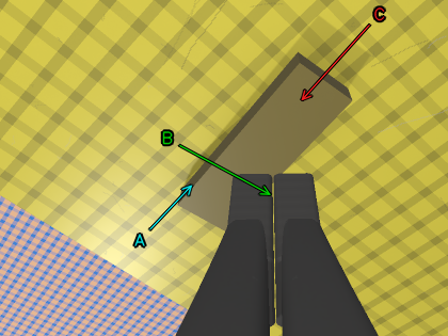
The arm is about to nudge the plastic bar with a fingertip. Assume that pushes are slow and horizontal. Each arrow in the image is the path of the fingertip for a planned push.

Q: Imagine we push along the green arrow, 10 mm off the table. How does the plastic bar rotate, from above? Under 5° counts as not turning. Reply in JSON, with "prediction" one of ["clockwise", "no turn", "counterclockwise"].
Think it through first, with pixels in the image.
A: The push goes from (179, 145) to (269, 194).
In the image, it goes mostly right.
The center of mass is at (259, 149).
The push's line passes below the center of mass.
Pushing right, below the center of mass, turns it counterclockwise.
Answer: {"prediction": "counterclockwise"}
